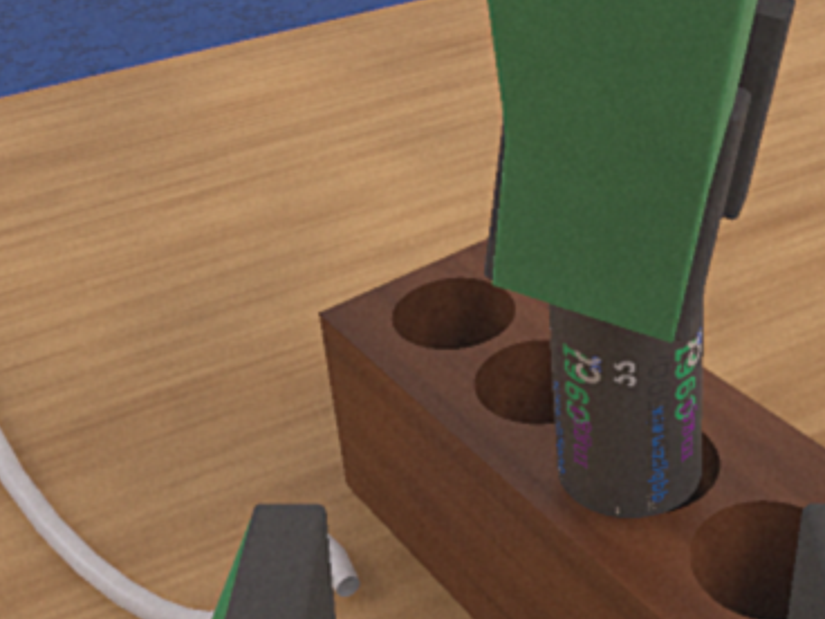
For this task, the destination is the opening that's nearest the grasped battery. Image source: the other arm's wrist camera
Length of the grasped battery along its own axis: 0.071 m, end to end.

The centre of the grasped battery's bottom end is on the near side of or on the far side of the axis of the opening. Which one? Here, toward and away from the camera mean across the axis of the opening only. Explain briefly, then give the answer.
Lower end at [629, 468], opening at [645, 461]
Gap along the axis ≈ 1.6 mm
Pushed straight in, it lands at [629, 476]
Its miss has a component of 15.6 px to the near side
Scale that way ≈ 4.66 px/mm
Offset = 15.6 / 4.66 = 3.3 mm
Answer: near side
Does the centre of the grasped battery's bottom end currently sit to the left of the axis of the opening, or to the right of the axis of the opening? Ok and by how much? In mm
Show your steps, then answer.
Lower end at [629, 468], opening at [645, 461]
Gap along the axis ≈ 1.6 mm
Pushed straight in, it lands at [629, 476]
Its miss has a component of 16.6 px left
Scale that way ≈ 6.79 px/mm
Offset = 16.6 / 6.79 = 2.4 mm
Answer: 2.4 mm left
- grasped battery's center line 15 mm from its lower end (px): [627, 387]
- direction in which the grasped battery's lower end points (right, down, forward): [0.06, 0.87, 0.49]
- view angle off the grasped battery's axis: 48°
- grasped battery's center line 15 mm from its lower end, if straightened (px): [627, 387]
